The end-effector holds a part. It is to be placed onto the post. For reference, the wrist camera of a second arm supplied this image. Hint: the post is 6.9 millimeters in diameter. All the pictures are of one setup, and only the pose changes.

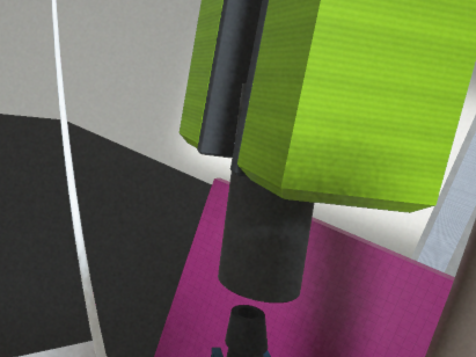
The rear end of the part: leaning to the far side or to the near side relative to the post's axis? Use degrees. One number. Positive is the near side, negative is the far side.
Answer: -3

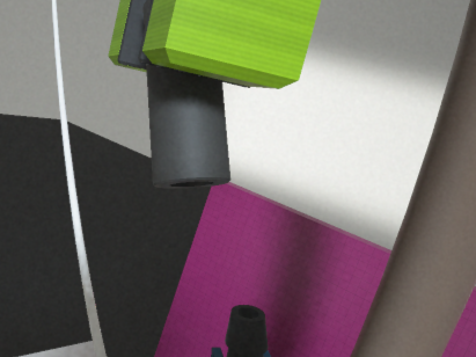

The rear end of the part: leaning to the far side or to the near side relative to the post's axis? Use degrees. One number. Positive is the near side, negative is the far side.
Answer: -20

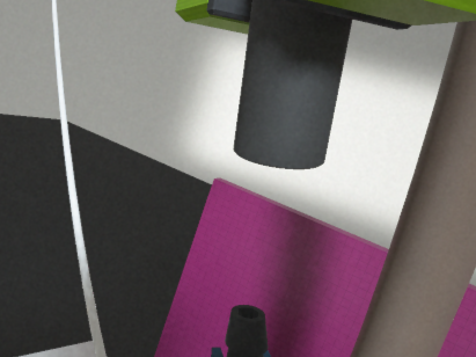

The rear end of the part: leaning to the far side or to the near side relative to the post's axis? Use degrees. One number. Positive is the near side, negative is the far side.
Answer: 5

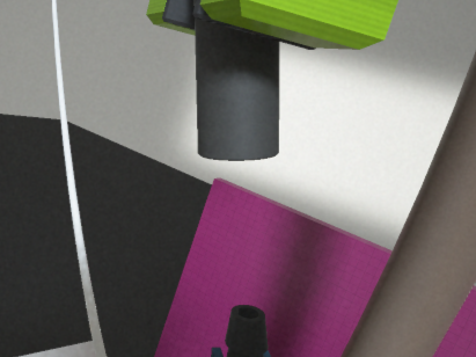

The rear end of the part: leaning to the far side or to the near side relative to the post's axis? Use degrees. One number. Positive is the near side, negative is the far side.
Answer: -1

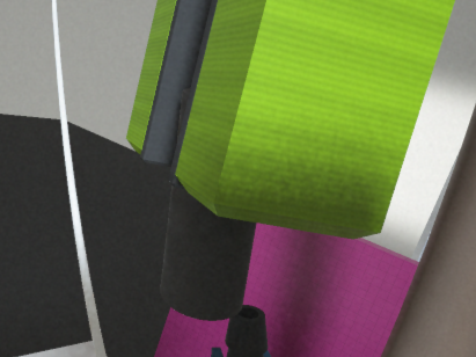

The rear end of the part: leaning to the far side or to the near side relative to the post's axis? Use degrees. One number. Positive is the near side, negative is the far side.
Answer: 3
